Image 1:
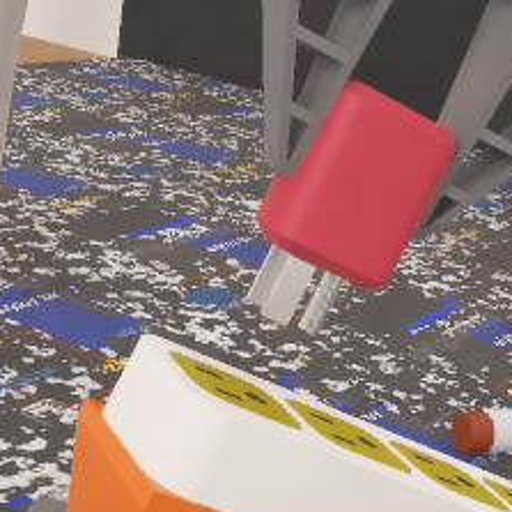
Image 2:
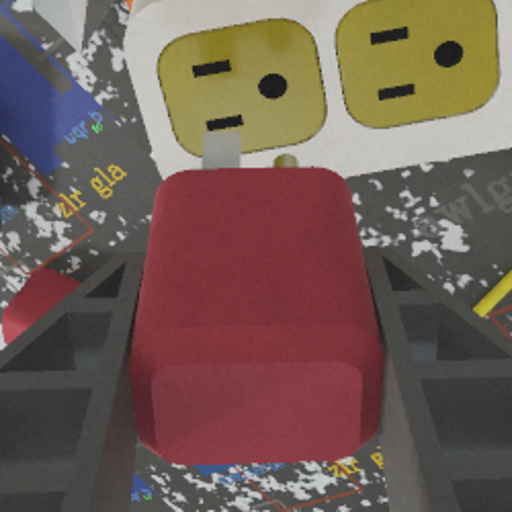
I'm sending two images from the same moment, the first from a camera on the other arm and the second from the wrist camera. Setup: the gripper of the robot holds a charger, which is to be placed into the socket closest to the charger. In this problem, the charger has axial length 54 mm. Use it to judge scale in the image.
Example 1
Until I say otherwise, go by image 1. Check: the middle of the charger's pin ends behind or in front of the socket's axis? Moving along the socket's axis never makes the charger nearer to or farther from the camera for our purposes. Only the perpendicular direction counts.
In front
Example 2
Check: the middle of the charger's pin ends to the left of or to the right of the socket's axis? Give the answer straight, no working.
Right
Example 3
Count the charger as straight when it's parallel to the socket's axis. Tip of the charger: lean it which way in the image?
Left
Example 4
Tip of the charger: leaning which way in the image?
Right
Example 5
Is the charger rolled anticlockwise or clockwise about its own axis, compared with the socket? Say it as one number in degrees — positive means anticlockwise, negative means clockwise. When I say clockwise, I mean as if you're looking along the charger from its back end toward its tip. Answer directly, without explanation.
-9.8
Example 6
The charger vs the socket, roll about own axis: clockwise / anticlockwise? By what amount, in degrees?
Clockwise, 9.8°
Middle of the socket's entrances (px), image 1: [236, 390]
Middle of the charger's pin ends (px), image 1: [284, 322]
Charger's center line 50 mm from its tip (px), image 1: [386, 119]
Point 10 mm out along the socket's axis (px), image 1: [256, 352]
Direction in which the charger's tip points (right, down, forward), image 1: [-0.45, 0.87, 0.20]
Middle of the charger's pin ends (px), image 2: [252, 164]
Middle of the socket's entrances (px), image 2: [243, 91]
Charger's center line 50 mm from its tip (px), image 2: [257, 389]
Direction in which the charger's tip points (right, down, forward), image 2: [-0.03, -0.45, 0.89]
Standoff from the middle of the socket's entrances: 20 mm
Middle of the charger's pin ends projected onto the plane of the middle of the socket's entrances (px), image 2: [249, 107]
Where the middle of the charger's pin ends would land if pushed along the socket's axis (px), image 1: [243, 397]
